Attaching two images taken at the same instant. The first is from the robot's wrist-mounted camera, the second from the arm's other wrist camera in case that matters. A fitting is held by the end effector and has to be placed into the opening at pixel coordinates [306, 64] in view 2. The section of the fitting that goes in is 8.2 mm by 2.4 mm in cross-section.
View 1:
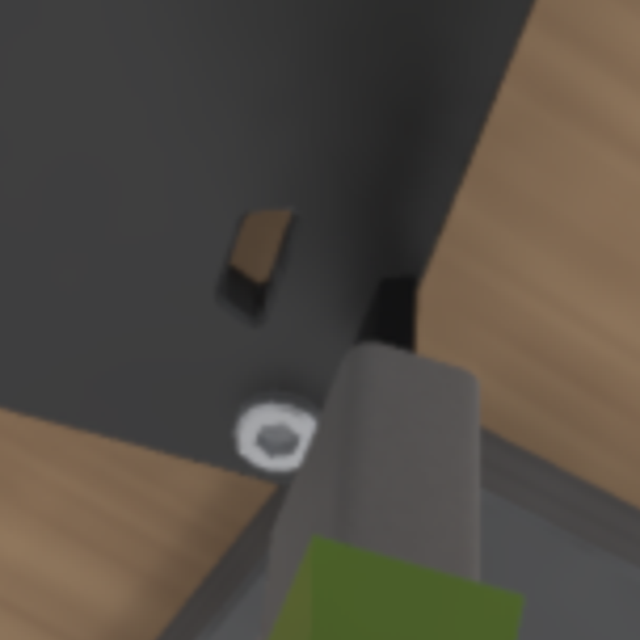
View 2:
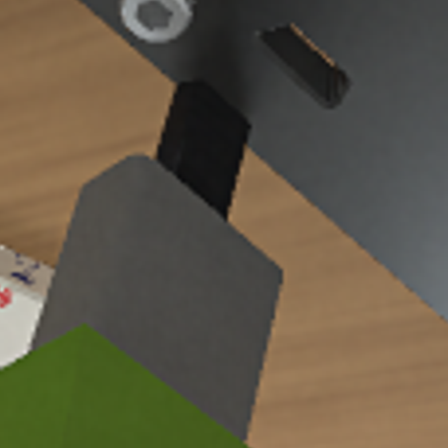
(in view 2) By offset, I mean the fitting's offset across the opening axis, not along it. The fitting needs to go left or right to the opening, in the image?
Right
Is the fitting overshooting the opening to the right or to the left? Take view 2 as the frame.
left
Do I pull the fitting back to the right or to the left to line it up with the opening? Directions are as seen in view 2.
right
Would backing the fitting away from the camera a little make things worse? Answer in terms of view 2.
Yes
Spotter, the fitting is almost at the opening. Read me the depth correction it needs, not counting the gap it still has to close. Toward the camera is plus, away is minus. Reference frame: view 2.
+6.5 mm
